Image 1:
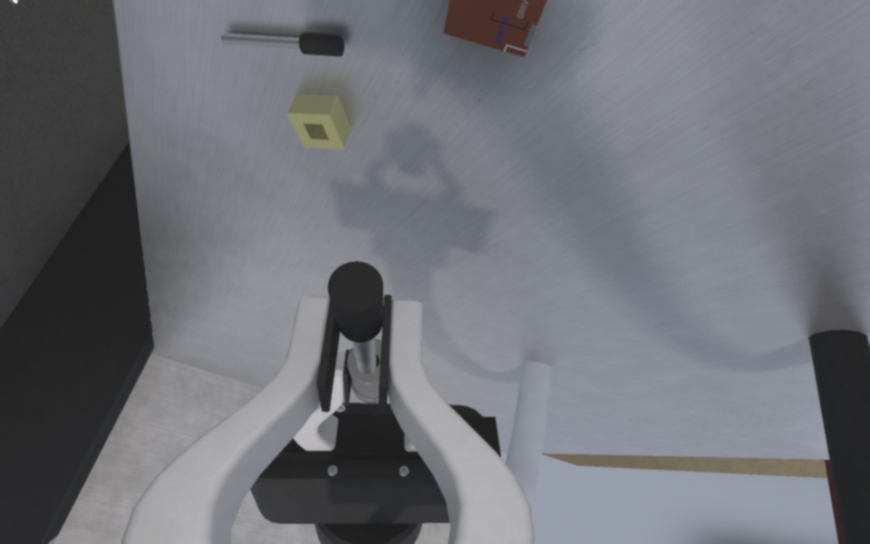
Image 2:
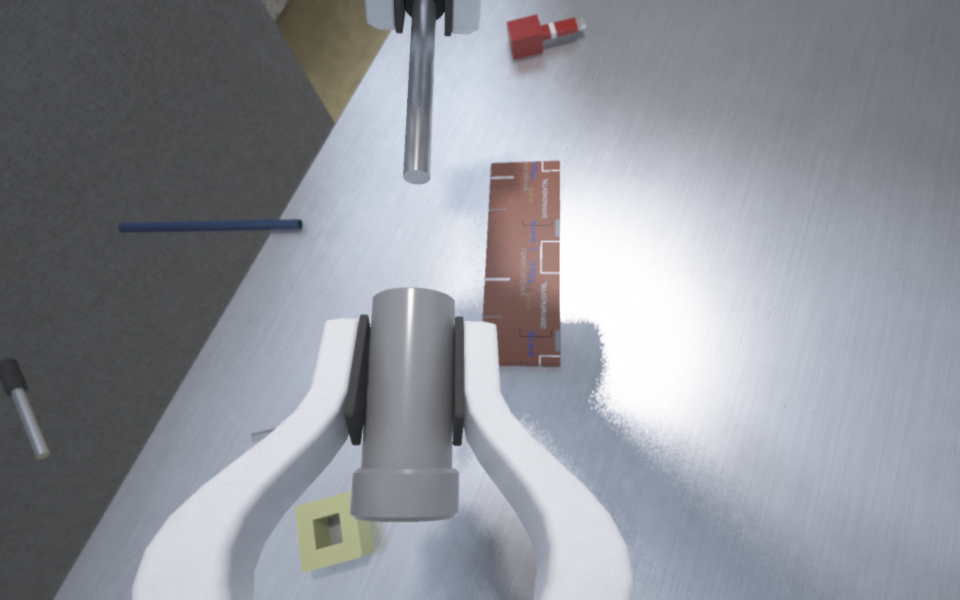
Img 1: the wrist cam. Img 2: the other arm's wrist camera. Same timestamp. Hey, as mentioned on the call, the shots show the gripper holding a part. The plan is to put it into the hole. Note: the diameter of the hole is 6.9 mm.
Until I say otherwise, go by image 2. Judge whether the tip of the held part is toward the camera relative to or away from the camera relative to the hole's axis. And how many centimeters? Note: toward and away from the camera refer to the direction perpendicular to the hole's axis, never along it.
toward, 0.75 cm
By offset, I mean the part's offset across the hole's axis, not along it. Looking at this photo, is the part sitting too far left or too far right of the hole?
It's sitting too far left.
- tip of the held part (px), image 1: [367, 365]
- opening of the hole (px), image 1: [370, 360]
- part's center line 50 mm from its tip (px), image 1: [360, 320]
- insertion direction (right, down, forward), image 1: [-0.10, 0.40, 0.91]
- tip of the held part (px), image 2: [416, 177]
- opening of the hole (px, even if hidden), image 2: [414, 300]
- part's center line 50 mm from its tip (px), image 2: [424, 5]
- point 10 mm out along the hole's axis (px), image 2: [416, 258]
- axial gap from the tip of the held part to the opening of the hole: 2.67 cm
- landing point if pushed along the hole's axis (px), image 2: [411, 289]
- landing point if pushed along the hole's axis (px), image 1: [369, 379]
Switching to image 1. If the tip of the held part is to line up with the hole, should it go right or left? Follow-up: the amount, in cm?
right, 0.02 cm
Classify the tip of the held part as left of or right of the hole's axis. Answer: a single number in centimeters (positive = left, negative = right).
0.02
